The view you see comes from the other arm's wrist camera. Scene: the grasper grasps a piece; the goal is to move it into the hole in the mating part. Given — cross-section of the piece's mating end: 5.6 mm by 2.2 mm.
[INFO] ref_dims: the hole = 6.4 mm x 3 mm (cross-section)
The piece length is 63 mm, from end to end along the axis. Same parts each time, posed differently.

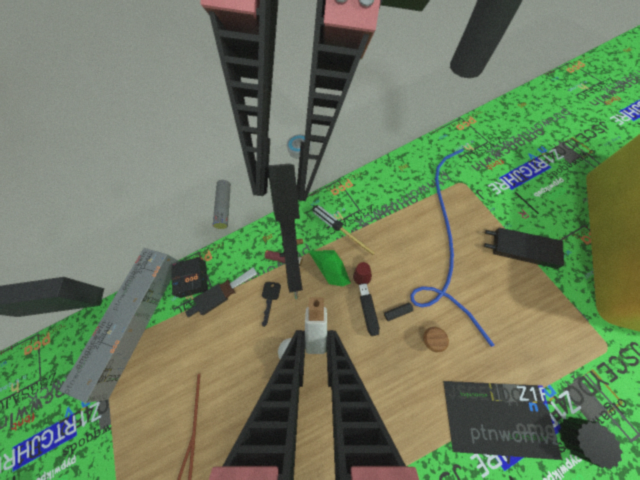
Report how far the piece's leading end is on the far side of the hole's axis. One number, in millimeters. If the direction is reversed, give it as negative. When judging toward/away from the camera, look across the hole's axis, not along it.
6.0

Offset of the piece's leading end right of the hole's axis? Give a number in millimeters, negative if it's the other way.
-9.8

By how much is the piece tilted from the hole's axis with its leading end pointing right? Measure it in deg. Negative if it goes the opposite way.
5.2
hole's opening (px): (316, 303)
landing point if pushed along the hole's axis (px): (296, 296)
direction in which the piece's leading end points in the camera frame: [0.08, 0.94, 0.33]

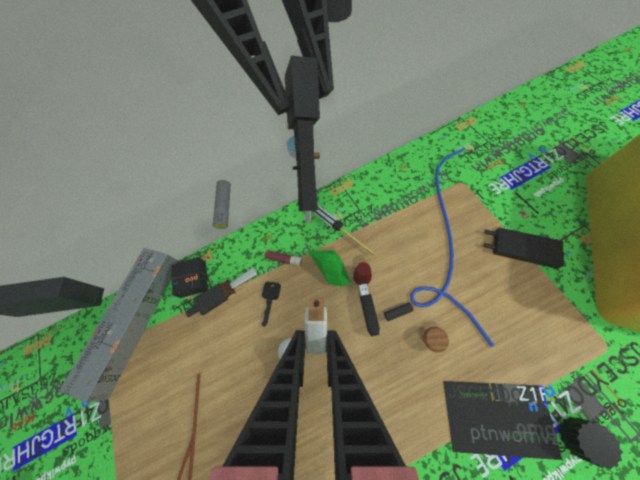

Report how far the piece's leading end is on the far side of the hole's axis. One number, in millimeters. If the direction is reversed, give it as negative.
0.8

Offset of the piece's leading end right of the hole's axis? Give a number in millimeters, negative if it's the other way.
-3.6

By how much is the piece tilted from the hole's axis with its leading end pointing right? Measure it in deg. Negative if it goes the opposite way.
3.5
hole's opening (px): (316, 303)
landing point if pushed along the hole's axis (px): (308, 302)
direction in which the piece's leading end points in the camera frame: [0.05, 0.99, 0.10]

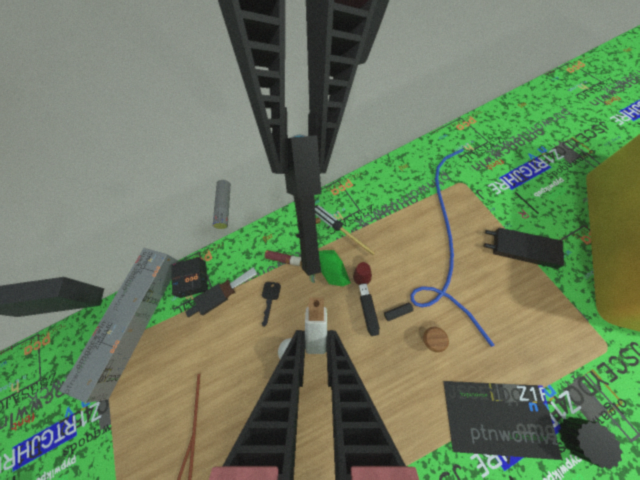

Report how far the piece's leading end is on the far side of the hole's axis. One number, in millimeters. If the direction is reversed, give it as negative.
2.3

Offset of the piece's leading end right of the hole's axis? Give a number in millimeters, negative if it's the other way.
-1.9

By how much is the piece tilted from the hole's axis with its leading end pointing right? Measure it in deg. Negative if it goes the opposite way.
5.5
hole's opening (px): (316, 303)
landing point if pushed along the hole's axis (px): (312, 300)
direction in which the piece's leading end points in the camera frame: [0.08, 0.94, 0.34]

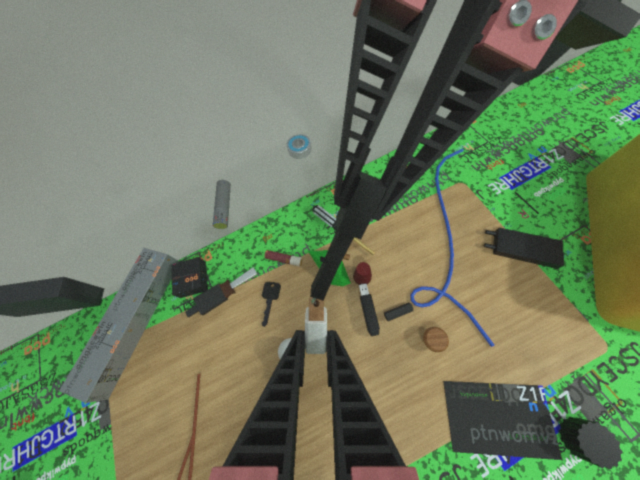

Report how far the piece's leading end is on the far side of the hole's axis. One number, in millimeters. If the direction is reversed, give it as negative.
0.8

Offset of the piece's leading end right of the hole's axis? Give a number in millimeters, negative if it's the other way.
-1.4

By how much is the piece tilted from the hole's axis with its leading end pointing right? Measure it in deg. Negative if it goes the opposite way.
-20.1
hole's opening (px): (316, 303)
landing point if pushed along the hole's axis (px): (313, 302)
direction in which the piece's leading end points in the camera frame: [-0.36, 0.84, 0.41]

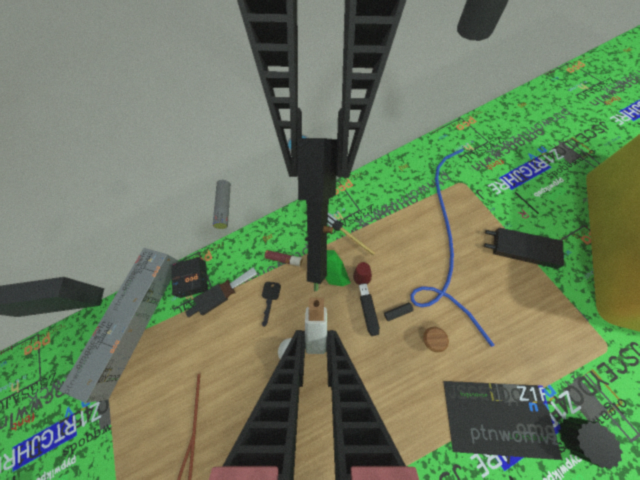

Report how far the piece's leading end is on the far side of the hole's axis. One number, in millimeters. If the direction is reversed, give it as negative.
-4.2

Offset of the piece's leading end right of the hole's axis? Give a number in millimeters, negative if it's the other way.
0.2

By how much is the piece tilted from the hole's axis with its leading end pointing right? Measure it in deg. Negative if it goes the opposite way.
0.0
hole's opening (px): (316, 303)
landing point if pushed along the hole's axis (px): (316, 308)
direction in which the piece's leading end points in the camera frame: [-0.01, 0.94, 0.33]

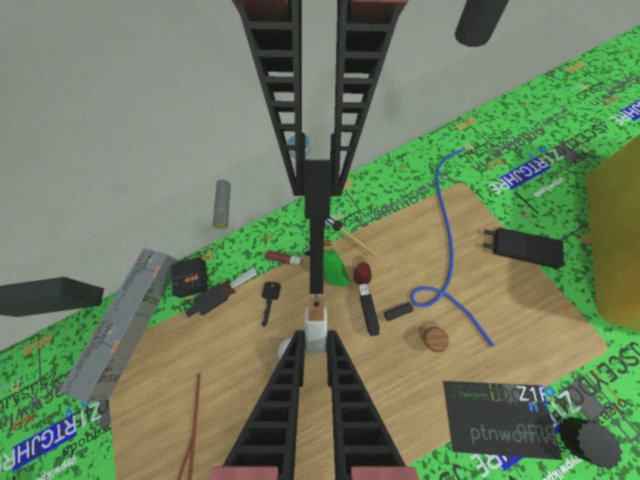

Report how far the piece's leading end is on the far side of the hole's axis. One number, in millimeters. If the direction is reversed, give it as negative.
0.0

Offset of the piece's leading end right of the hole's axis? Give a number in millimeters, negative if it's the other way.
0.0

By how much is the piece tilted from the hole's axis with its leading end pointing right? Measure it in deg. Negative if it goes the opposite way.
0.0
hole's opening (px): (316, 303)
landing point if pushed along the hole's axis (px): (316, 303)
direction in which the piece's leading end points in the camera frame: [-0.01, 0.94, 0.33]

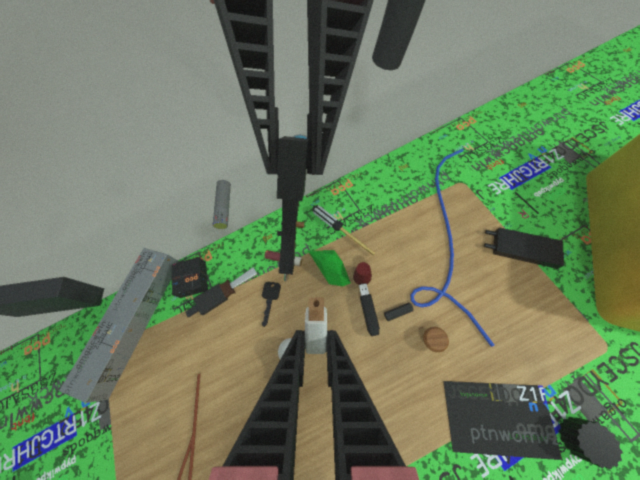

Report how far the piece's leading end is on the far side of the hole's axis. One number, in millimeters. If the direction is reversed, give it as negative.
5.3

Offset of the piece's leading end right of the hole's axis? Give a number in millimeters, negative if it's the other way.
-14.2

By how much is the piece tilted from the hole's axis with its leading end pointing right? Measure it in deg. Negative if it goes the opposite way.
-5.0
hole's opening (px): (316, 303)
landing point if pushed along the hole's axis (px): (286, 298)
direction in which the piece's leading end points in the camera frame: [-0.11, 0.90, 0.41]

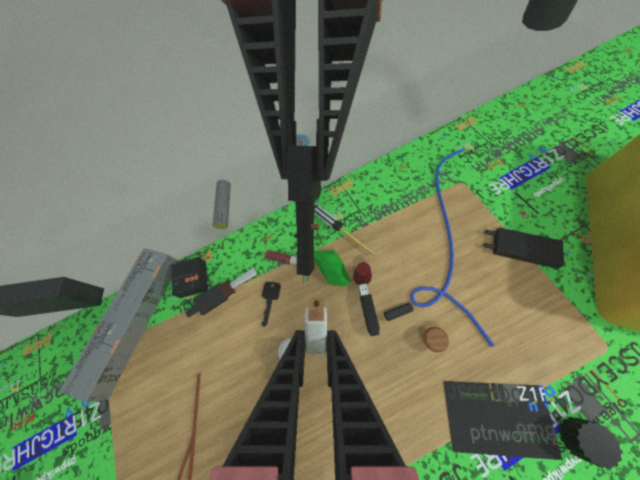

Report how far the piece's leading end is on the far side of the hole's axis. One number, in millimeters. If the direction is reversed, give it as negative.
7.8

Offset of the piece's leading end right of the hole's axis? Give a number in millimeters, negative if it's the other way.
-5.2

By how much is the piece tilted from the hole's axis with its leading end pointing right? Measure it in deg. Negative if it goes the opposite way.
0.0
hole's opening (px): (316, 303)
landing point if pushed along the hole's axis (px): (305, 294)
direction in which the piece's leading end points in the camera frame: [-0.01, 0.94, 0.33]
